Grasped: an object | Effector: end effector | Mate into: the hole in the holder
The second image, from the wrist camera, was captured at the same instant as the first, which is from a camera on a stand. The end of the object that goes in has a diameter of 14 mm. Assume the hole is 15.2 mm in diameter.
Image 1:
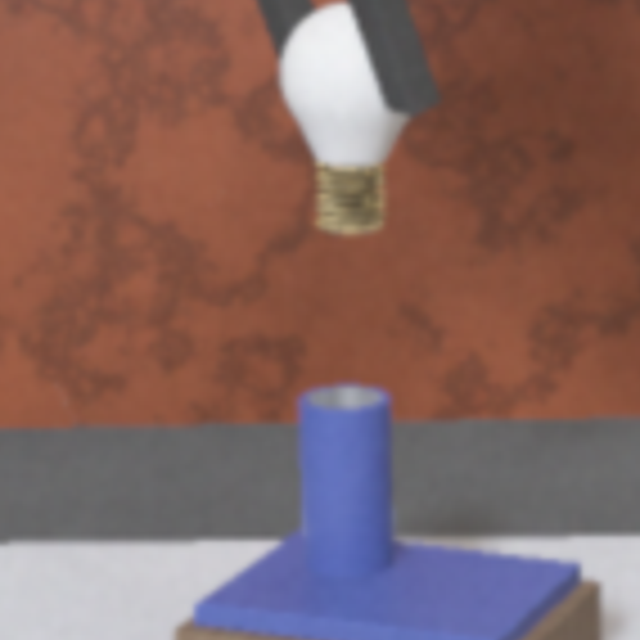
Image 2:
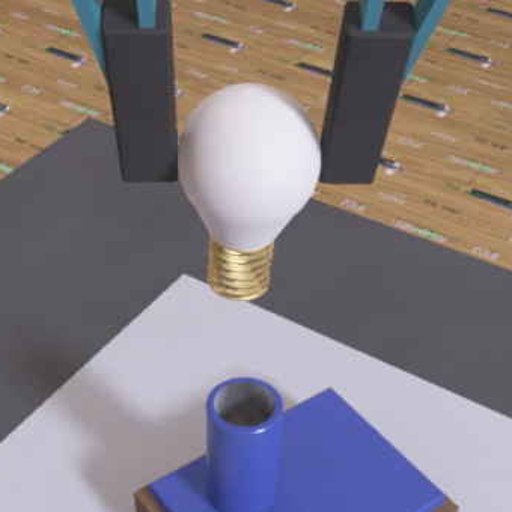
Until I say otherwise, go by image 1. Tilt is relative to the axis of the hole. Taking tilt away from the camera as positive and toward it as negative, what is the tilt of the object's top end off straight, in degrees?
-2°

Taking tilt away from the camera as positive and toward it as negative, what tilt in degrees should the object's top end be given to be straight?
+2°

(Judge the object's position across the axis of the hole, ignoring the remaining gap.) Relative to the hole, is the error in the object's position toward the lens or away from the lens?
Away from the lens

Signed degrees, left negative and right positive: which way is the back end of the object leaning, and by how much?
+2°

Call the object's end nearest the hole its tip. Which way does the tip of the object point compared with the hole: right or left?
Left
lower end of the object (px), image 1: (351, 224)
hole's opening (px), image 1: (344, 397)
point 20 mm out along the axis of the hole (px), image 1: (341, 303)
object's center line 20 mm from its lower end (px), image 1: (351, 128)
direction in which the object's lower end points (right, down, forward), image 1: [-0.02, 0.94, 0.34]
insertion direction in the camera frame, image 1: [0.01, 0.95, 0.31]
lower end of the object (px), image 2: (237, 281)
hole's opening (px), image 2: (244, 403)
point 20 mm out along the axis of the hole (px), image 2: (247, 345)
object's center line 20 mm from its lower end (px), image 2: (244, 205)
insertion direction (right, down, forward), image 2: [-0.02, 0.68, 0.73]
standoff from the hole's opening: 35.3 mm
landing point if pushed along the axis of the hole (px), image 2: (234, 391)
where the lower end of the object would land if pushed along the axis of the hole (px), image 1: (355, 391)

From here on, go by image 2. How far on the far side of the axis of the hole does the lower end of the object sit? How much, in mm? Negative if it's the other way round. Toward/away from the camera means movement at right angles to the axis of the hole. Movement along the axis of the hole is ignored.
4.1
